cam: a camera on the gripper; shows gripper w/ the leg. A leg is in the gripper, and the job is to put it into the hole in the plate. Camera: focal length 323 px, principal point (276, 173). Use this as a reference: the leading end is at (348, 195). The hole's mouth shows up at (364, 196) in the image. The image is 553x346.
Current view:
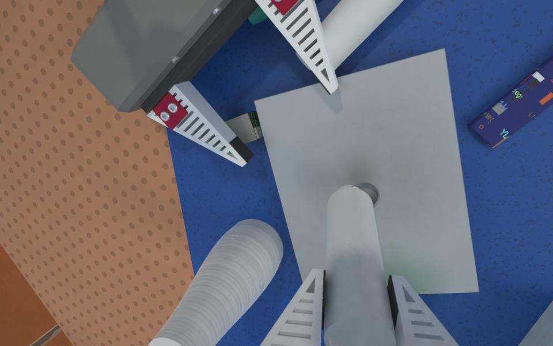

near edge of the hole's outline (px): (367, 184)
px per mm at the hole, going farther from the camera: 1.5
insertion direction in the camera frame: [0.30, -0.28, 0.91]
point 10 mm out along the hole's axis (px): (363, 202)
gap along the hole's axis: 17 mm
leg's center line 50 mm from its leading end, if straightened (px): (338, 233)
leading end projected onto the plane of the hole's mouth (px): (351, 186)

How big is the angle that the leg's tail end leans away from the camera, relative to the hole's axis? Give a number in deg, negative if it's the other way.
10

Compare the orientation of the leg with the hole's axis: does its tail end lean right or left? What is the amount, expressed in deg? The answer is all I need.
right, 9°

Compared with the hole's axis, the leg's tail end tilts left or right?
right

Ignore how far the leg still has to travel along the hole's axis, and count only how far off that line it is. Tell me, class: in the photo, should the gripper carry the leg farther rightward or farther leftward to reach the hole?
It should carry it farther rightward.

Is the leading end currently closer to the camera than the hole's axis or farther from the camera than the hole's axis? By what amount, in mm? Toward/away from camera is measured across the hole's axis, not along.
closer, 5 mm

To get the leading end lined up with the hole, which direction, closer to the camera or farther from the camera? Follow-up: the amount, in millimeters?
farther, 5 mm
